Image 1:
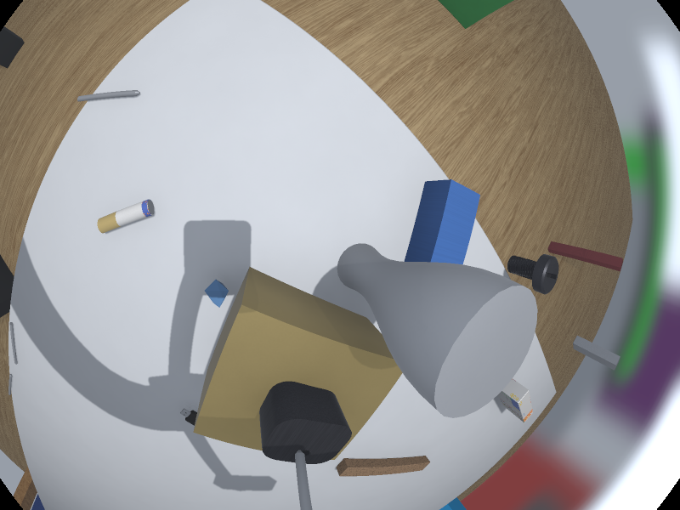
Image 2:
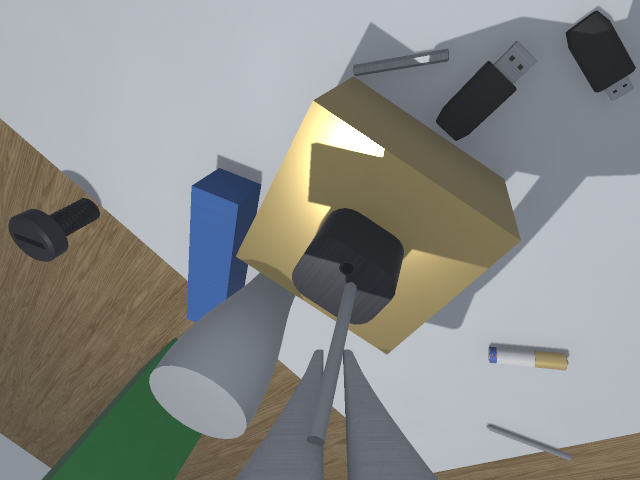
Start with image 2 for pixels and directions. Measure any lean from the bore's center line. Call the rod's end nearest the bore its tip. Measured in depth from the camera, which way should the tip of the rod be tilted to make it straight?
Toward the camera
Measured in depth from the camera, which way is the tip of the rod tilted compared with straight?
Away from the camera
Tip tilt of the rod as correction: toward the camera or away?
As correction, the tip should be tilted 2° toward the camera.
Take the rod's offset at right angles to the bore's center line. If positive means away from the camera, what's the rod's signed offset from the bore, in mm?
+4.5 mm
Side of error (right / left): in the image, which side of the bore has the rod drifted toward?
Right
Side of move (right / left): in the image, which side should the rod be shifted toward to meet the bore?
Left
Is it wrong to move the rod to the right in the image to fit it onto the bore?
Yes
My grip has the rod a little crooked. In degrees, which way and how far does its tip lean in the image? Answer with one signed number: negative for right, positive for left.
6°
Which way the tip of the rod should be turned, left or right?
It should be turned to the right.
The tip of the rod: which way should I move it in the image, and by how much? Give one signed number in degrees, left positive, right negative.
-6°
